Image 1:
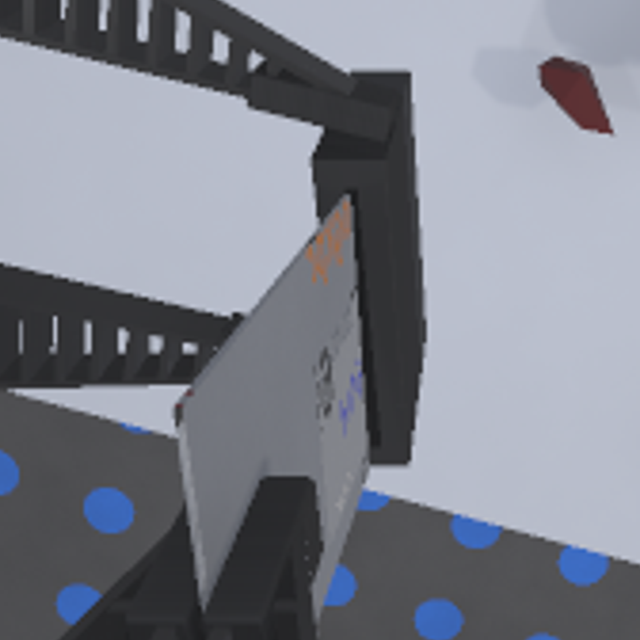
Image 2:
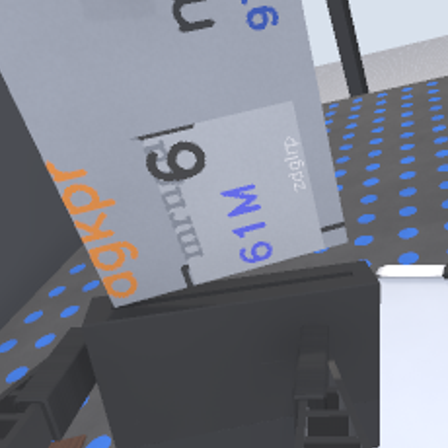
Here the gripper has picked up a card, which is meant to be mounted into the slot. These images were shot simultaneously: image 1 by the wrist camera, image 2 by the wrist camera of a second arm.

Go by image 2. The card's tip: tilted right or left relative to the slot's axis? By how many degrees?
9 deg right
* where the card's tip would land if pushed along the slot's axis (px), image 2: (237, 290)
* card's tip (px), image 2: (235, 273)

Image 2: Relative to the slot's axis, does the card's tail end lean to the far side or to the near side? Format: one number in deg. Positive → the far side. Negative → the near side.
-3

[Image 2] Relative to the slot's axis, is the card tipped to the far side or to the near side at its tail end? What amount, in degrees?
3 deg to the near side
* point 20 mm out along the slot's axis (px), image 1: (350, 387)
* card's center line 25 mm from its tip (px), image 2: (202, 172)
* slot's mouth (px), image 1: (364, 327)
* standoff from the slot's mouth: 4.5 mm
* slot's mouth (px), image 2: (238, 289)
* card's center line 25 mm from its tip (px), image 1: (330, 397)
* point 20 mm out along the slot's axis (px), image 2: (227, 209)
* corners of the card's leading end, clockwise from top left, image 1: (346, 201), (351, 201), (369, 464), (364, 464)
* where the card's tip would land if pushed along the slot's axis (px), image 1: (361, 327)
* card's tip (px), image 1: (358, 339)
